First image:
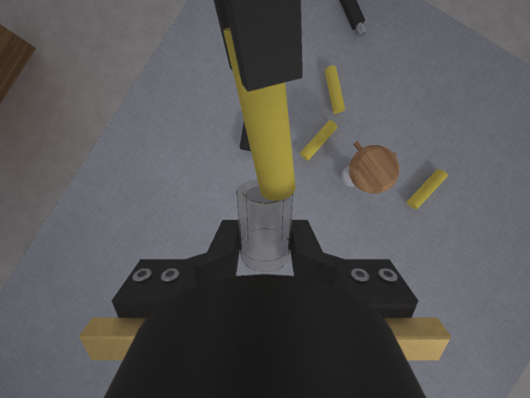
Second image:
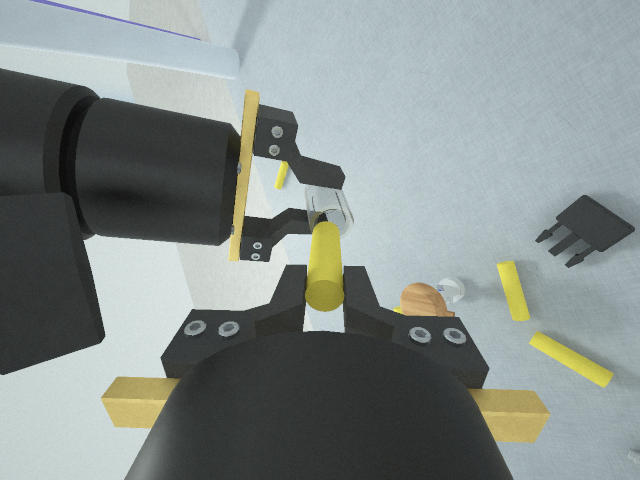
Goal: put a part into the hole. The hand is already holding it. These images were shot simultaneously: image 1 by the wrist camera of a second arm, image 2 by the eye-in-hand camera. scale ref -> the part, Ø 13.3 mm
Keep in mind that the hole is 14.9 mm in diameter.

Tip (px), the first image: [277, 188]
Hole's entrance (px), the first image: [265, 190]
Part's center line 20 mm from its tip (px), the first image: [269, 140]
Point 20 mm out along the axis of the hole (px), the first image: [265, 138]
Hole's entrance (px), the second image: [331, 224]
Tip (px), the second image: [326, 233]
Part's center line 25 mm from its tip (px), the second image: [325, 258]
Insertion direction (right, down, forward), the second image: [-0.13, -0.61, 0.78]
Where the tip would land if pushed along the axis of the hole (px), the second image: [325, 231]
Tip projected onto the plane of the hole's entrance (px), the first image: [277, 192]
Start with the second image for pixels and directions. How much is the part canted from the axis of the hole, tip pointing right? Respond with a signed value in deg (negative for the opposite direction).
+6
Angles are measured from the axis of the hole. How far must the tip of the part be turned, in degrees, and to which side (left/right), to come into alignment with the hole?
6 degrees, left
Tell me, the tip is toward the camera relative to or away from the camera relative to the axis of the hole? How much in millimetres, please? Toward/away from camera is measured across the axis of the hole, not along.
3.3 mm away
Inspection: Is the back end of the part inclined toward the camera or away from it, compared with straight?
The back end is inclined 14° toward the camera.
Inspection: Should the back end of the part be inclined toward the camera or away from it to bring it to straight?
The back end should be inclined 14° away from the camera.
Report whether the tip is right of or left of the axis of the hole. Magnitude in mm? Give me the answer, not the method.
3.9 mm left
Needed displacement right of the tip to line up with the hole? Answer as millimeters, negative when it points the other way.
+3.9
